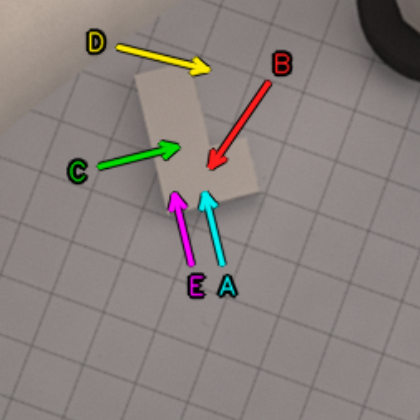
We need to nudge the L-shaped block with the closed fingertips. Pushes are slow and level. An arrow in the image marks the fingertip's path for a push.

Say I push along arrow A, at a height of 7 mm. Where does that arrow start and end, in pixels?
From (222, 263) to (205, 194)

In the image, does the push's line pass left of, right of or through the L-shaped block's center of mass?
Through it

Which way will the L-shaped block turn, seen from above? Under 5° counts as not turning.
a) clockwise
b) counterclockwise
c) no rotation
c
